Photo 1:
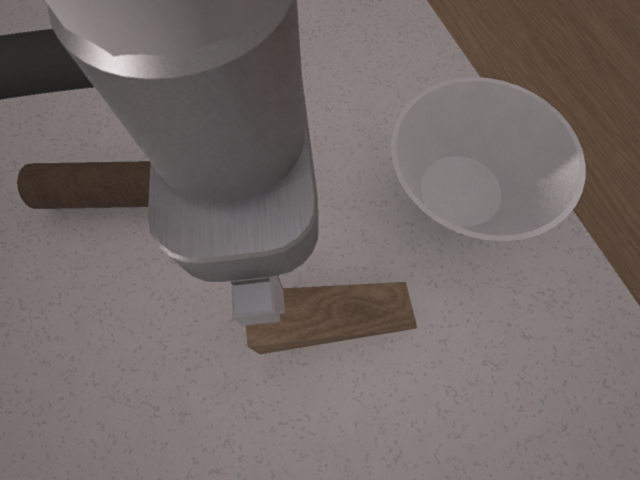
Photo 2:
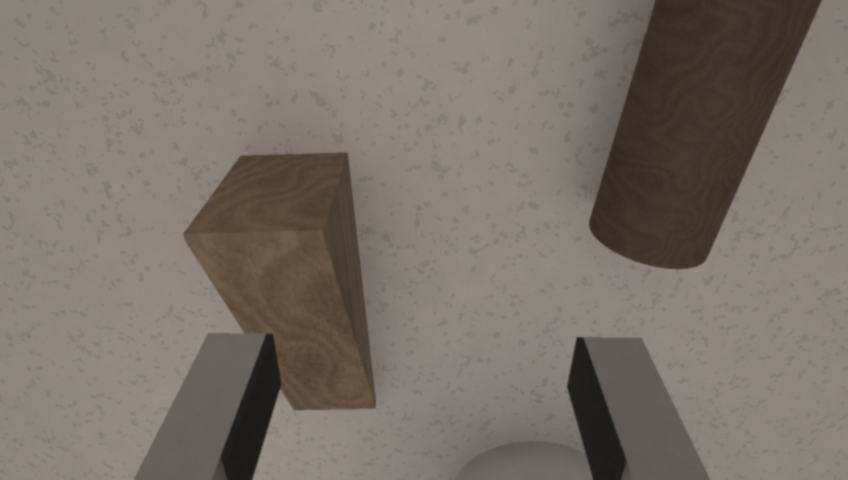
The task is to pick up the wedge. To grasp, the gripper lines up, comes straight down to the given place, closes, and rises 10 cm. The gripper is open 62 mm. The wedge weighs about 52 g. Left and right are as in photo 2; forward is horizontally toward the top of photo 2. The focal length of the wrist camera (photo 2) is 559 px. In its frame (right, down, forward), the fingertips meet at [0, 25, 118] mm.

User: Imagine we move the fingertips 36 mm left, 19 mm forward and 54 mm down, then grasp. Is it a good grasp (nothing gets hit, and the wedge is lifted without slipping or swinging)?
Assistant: Yes
